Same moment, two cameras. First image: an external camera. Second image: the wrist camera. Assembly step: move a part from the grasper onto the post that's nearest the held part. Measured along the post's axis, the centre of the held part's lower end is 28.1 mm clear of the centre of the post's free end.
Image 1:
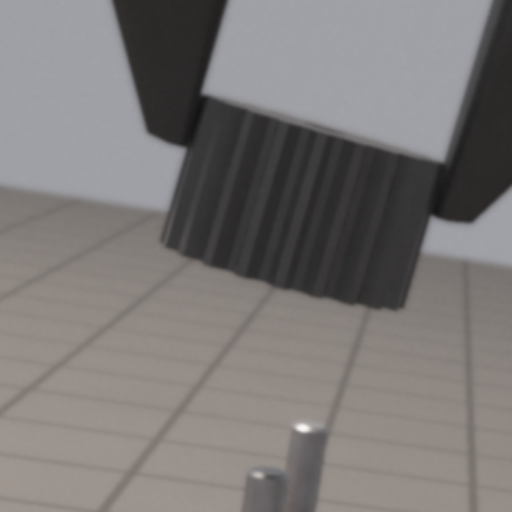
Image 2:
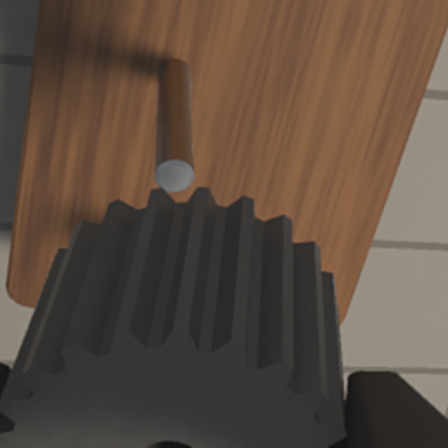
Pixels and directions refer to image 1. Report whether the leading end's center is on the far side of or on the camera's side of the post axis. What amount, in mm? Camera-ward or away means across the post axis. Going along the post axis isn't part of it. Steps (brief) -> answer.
Image 1: leading end at (283, 274), post at (269, 470)
Image 2: leading end at (193, 305), post at (174, 178)
Let g be the gap along the axis, d the offset away from image 1's camera, and s the offset to the right in image 1
s ≈ -2.3 mm
In image 1 it looks 27.2 mm out along the axis: 0.98 g + 0.22 d = 27.2
In image 2 it looks 15.2 mm out along the axis: 0.57 g + 0.82 d - 0.02 s = 15.2
Solving: g = 28.0 mm, d = -1.0 mm
Answer: 1.0 mm to the camera's side

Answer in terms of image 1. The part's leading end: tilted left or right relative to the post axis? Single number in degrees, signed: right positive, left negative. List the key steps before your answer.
Leading end at (283, 274)
20 mm back along its center line: (322, 138)
If it were straight, that would be at (305, 134)
The difference has a component of 17.7 px right
At about 7.26 px/mm, that's 17.7 / 7.26 = 2.4 mm
Its rear end leans asin(2.4 / 20) = 7° that way, so its leading end points left
Answer: -7

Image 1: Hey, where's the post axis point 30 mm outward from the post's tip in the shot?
(302, 263)

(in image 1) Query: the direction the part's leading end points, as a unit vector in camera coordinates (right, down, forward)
[-0.28, 0.96, 0.03]

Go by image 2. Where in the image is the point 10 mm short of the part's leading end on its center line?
(183, 370)

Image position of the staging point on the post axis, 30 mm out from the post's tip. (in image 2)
(173, 323)

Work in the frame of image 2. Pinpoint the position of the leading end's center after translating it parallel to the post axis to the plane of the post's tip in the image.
(190, 173)

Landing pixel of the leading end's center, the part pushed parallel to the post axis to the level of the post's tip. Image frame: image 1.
(252, 470)
